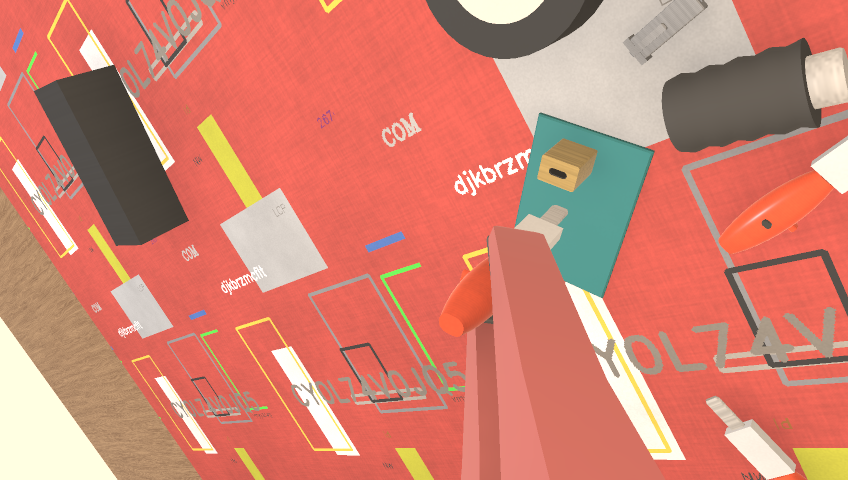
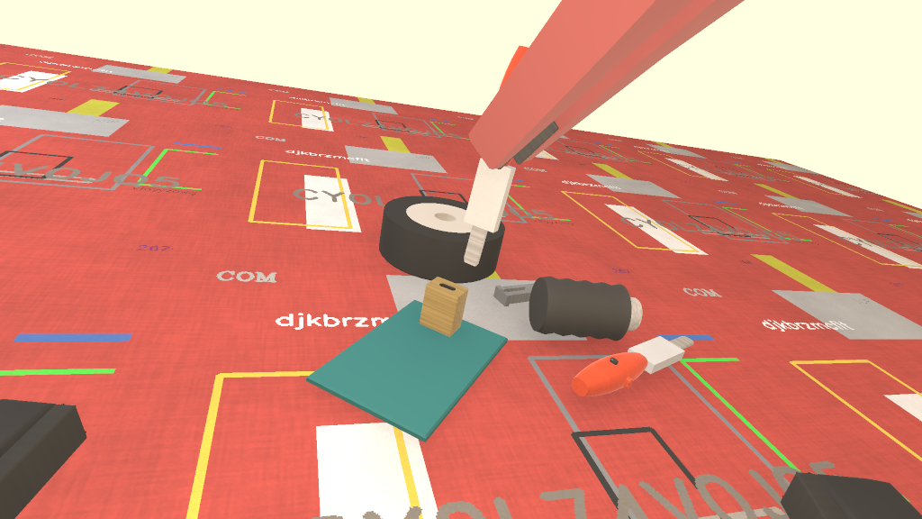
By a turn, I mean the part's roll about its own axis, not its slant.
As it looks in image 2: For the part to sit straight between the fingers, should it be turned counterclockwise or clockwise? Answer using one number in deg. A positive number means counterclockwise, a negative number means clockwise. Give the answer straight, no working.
-10

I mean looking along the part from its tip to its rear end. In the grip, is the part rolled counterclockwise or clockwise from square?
Clockwise

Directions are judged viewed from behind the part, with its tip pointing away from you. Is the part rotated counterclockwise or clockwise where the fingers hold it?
Counterclockwise

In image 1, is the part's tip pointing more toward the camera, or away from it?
Away
